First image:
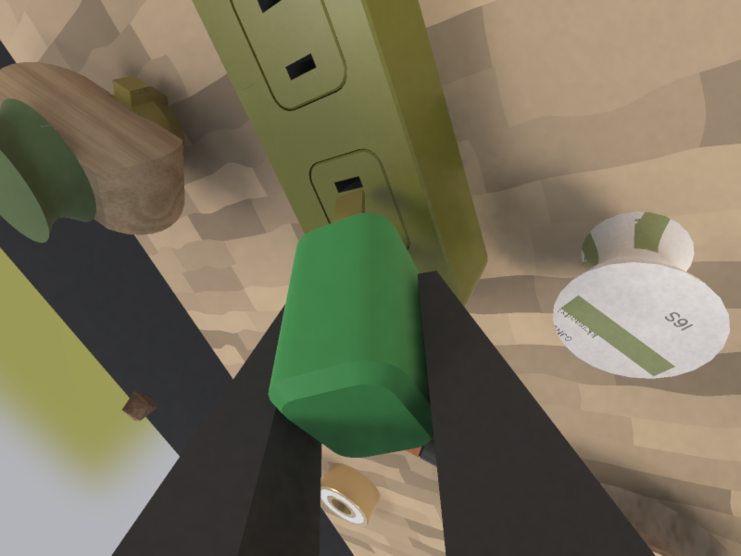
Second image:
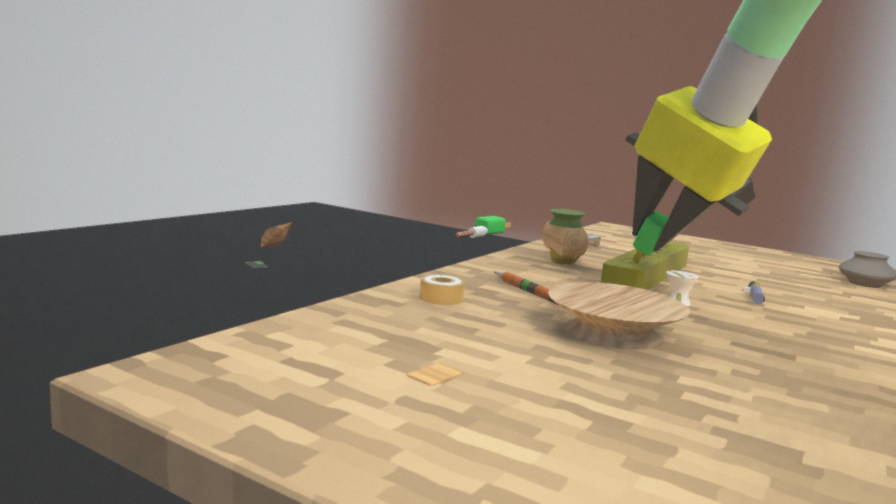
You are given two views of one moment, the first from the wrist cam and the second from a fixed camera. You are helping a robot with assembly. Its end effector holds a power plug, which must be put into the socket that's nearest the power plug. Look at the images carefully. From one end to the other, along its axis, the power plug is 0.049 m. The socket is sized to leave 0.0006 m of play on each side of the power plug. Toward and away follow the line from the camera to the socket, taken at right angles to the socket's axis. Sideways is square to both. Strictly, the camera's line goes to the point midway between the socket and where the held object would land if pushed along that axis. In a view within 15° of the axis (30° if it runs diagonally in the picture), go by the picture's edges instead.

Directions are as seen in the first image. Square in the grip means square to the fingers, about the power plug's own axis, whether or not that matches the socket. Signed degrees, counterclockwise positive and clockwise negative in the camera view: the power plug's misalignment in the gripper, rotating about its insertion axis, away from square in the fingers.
9°

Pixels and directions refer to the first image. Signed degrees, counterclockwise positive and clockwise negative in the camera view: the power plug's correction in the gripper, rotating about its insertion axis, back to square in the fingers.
-9°
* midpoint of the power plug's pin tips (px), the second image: (637, 259)

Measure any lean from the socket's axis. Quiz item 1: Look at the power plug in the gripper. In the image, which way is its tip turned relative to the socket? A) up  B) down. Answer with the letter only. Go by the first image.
A
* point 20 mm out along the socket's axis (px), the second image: (637, 241)
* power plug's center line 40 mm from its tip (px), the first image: (361, 370)
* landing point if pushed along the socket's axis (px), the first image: (369, 210)
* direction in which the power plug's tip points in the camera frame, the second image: [-0.23, 0.73, 0.64]
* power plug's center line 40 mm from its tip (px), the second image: (655, 226)
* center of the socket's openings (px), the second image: (634, 261)
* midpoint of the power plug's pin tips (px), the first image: (363, 216)
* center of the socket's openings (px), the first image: (358, 209)

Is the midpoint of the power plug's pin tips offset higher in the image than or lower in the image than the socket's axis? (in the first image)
lower

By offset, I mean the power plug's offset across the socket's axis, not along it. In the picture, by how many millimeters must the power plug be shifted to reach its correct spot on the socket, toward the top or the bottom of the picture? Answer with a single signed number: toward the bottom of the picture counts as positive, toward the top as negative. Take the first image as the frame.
-2 mm

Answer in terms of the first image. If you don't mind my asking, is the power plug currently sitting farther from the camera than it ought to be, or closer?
closer

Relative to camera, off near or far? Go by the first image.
Near
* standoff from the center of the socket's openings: 3 mm
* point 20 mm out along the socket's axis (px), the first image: (309, 251)
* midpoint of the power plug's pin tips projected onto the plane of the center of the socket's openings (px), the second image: (637, 262)

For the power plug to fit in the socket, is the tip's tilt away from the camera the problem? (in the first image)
Yes

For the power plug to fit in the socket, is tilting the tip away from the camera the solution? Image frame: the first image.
No

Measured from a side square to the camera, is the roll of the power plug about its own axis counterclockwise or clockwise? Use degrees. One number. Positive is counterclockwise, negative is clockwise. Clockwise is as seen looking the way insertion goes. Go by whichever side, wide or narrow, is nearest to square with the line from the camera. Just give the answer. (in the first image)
+26

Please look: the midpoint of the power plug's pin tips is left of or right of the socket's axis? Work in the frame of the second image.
right

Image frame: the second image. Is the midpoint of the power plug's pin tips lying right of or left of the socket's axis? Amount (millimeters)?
right, 3 mm
